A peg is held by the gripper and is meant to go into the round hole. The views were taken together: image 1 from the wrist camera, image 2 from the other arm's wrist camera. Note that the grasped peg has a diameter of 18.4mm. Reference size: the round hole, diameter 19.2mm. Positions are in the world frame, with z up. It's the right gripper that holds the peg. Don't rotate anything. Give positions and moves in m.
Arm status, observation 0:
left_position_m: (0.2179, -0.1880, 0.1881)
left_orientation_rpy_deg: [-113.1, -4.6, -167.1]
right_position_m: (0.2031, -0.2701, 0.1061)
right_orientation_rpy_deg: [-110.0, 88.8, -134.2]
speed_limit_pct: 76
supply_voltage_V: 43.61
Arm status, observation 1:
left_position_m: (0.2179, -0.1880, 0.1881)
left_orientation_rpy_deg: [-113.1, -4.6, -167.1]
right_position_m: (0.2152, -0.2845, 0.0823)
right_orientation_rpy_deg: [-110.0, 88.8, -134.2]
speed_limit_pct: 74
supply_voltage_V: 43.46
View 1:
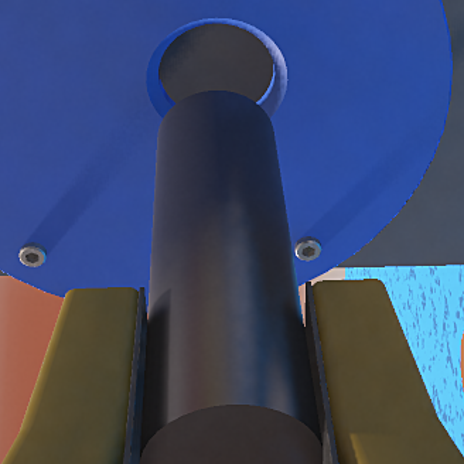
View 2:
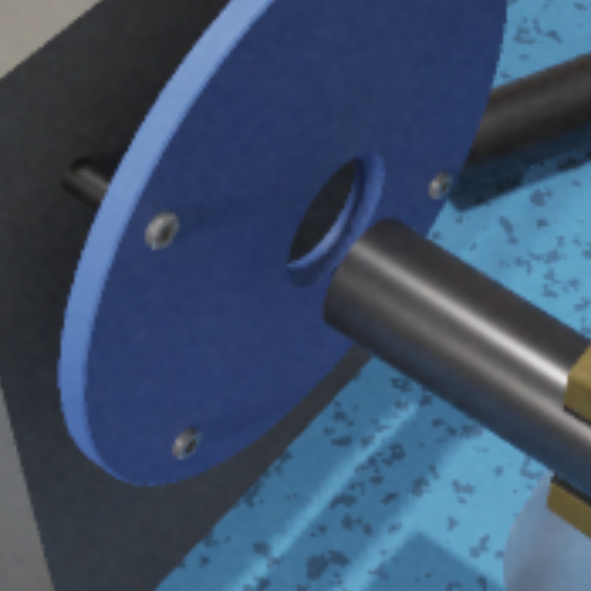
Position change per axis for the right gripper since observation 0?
(0.0121, -0.0144, -0.0238)
